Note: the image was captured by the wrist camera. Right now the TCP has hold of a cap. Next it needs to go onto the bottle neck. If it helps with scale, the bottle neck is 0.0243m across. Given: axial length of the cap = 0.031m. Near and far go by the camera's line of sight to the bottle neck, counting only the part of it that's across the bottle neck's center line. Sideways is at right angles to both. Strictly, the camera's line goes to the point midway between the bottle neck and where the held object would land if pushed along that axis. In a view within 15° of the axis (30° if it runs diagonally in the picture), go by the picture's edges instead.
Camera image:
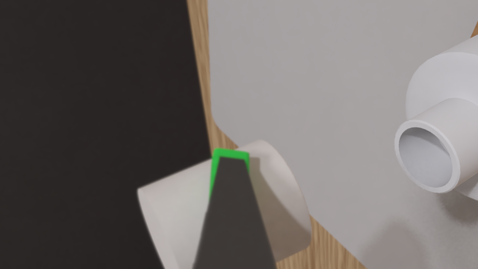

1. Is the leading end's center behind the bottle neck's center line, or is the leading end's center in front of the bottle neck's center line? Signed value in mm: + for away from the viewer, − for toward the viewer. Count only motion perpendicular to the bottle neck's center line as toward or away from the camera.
-12.8

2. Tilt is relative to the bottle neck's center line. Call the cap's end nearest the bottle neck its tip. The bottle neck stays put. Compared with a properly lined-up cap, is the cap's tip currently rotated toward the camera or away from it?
The tip is rotated 8° toward the camera.

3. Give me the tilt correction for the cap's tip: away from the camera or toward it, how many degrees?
Away from the camera, 8°

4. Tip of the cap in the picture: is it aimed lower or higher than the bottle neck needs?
lower

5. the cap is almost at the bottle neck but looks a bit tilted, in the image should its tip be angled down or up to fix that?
its tip should be angled up.

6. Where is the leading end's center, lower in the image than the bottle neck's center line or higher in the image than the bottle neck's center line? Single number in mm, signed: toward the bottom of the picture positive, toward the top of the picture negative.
-11.0

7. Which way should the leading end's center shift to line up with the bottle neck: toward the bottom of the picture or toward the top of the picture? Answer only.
Down
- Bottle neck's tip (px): (424, 157)
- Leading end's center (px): (280, 194)
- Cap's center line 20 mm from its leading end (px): (206, 226)
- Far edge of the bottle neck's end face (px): (402, 169)
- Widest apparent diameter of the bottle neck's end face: 79 px
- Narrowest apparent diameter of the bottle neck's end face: 52 px
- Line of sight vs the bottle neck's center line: 50°
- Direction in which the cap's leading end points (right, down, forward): [0.89, -0.36, 0.28]
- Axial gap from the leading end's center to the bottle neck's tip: 54.6 mm
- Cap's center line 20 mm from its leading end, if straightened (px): (213, 231)
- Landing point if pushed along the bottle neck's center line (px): (430, 110)
